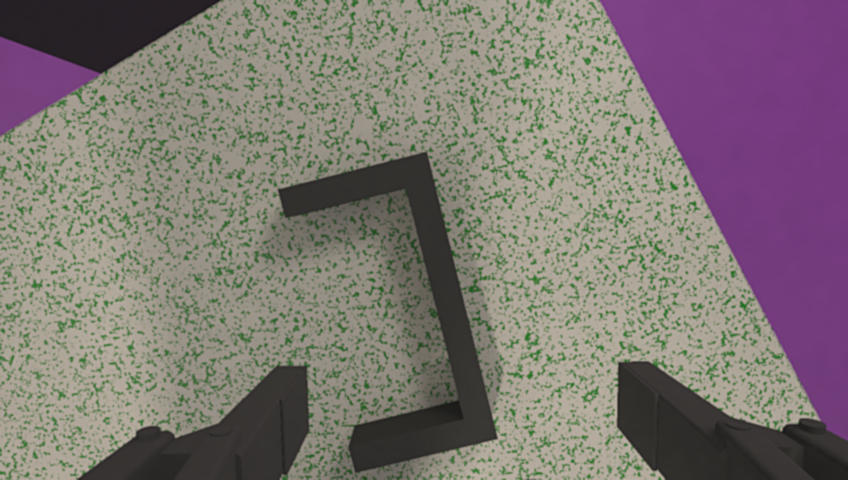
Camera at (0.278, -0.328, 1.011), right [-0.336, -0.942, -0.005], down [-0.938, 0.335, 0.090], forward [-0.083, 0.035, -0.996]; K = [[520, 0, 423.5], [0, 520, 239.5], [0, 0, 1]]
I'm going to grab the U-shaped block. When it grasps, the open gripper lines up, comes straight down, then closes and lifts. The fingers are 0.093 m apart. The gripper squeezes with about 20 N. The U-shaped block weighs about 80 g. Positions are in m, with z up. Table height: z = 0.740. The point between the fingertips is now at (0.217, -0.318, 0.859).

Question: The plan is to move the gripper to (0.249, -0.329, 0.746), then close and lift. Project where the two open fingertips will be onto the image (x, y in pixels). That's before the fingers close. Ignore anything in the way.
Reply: (357, 247) and (538, 244)

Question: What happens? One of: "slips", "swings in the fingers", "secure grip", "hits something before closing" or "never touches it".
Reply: secure grip

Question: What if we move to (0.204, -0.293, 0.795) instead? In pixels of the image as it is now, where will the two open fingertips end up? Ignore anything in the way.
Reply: (300, 385) and (517, 382)

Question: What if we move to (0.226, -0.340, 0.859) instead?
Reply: (368, 345) and (679, 341)

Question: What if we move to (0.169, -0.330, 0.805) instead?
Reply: (407, 443) and (632, 440)

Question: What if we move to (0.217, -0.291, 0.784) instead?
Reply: (290, 351) and (499, 349)

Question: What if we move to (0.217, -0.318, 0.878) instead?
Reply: (292, 425) and (642, 421)

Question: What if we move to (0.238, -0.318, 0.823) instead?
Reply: (310, 308) and (563, 305)

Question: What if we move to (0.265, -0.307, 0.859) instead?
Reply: (216, 262) and (531, 258)
